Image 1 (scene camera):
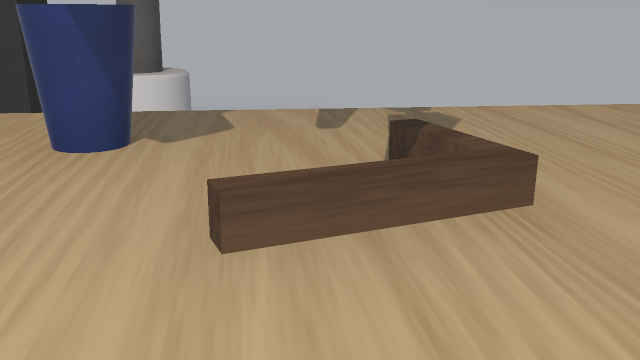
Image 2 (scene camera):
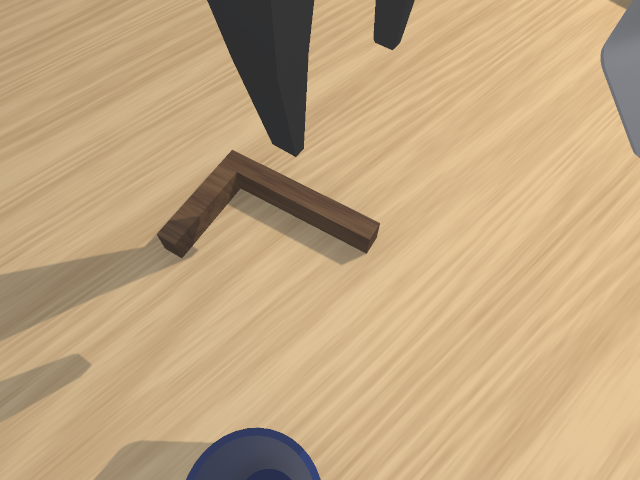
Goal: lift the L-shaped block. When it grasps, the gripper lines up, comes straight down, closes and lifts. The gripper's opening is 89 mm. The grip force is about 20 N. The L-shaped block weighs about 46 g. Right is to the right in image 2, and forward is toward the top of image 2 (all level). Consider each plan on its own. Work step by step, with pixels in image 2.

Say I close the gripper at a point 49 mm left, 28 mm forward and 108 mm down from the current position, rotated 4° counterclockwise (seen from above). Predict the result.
Open fingertips: [235, 216] and [299, 135]
Their height above the table: 29 mm
Way in: clear.
Between the pads: nothing. They close 8 mm short of it.
Answer: The fingers miss it, and close on air.

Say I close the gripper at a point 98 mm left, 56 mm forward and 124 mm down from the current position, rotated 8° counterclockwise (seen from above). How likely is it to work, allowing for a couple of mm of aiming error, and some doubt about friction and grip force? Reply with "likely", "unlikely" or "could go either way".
Open fingertips: [181, 197] and [241, 122]
Their height above the table: 13 mm
Way in: clear.
Between the pads: nothing. They close 3 mm to the side of it.
Answer: unlikely

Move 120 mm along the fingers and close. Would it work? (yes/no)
Open fingertips: [299, 256] and [364, 174]
Their height above the table: 17 mm
Way in: clear.
The fingers overlap it by 5 mm from their tips.
Width at the pads: 17 mm
Once gripped, the pads press on it head-on.
Weight: about 46 g
Center of mass: [263, 203], 56 mm horizontally from the middle of where it's gripped
The pads can hold that.
Answer: yes

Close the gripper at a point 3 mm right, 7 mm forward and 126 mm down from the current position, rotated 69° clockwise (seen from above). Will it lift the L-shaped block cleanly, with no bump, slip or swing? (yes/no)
Open fingertips: [281, 198] and [393, 221]
Their height above the table: 11 mm
Way in: a finger hits the L-shaped block at [279, 194].
Answer: no

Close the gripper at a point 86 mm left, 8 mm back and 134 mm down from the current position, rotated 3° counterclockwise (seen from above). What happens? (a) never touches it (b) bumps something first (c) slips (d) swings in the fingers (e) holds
Open fingertips: [185, 275] and [255, 191]
Their height above the table: 3 mm
Way in: a finger hits the L-shaped block at [247, 174].
Answer: b
